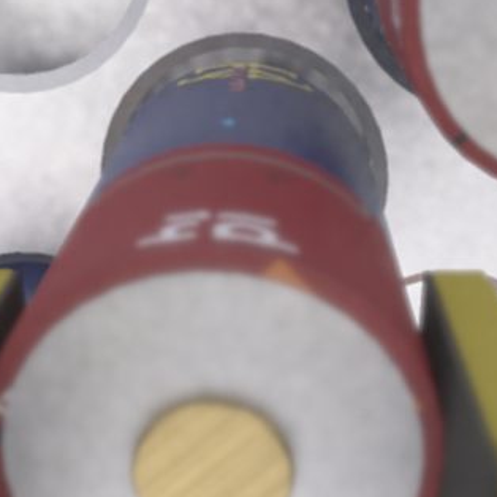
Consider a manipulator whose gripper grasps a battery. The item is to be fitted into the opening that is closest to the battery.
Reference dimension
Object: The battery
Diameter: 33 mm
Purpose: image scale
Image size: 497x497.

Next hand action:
It's lined up and straight, so guide it straight in.
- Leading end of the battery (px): (243, 198)
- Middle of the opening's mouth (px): (244, 186)
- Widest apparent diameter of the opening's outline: 259 px
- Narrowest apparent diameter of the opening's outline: 252 px
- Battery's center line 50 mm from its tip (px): (222, 392)
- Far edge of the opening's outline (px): (231, 303)
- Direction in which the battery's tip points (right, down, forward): [0.00, -0.52, 0.86]
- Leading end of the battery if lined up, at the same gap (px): (243, 198)
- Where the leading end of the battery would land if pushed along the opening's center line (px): (244, 186)
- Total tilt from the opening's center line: 0.0°
